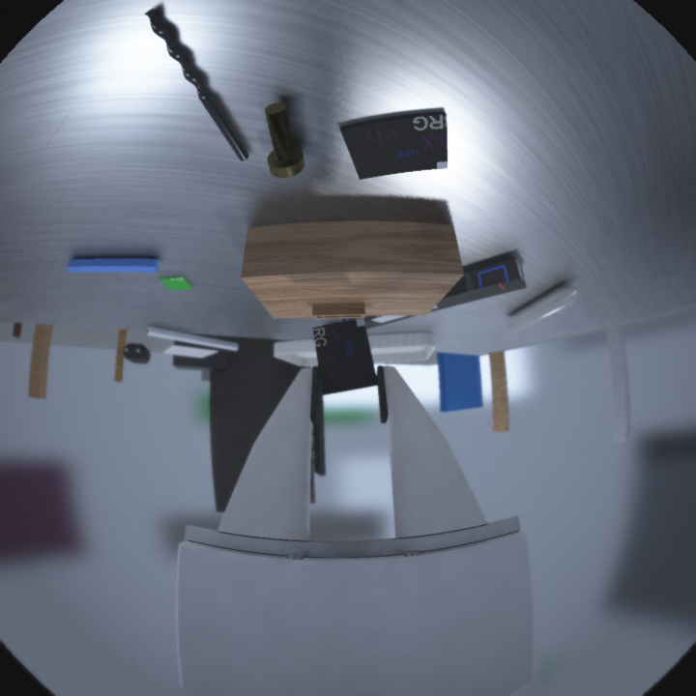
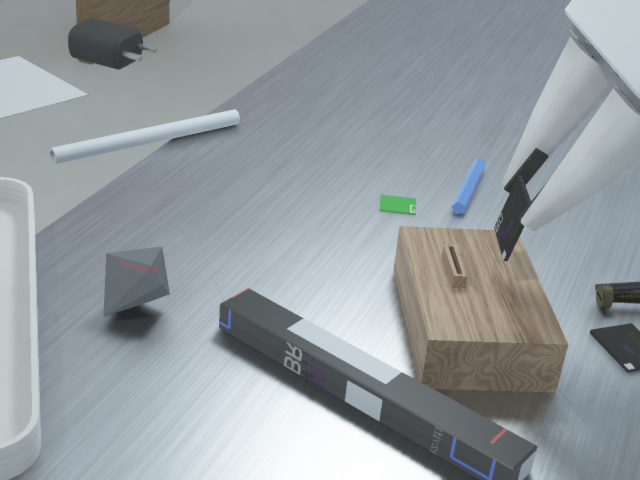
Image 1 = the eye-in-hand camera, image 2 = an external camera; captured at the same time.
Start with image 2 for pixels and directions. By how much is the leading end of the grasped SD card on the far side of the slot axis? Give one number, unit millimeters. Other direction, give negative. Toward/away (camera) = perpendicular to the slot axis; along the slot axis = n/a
+6
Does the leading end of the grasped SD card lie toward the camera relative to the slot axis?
No
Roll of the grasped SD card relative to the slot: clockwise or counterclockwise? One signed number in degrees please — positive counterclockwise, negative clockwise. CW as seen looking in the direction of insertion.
+1
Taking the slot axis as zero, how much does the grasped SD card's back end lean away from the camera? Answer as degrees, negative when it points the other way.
-6
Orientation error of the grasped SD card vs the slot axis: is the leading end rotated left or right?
Left
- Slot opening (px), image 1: (338, 316)
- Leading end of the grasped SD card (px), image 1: (338, 323)
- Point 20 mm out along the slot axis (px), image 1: (339, 353)
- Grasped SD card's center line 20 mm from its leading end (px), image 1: (345, 363)
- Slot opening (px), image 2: (455, 259)
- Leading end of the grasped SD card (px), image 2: (500, 244)
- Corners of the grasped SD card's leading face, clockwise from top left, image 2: (493, 228), (497, 228), (507, 261), (503, 261)
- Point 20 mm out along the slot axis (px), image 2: (461, 223)
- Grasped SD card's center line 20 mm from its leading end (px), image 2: (516, 211)
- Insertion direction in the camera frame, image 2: [-0.08, 0.86, 0.51]
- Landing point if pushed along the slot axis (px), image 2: (496, 261)
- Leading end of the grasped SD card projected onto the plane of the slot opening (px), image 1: (337, 304)
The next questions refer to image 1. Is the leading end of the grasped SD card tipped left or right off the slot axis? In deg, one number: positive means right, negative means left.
-8
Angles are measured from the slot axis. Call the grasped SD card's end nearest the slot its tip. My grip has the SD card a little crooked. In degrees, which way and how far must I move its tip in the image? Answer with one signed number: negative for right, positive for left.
-8°
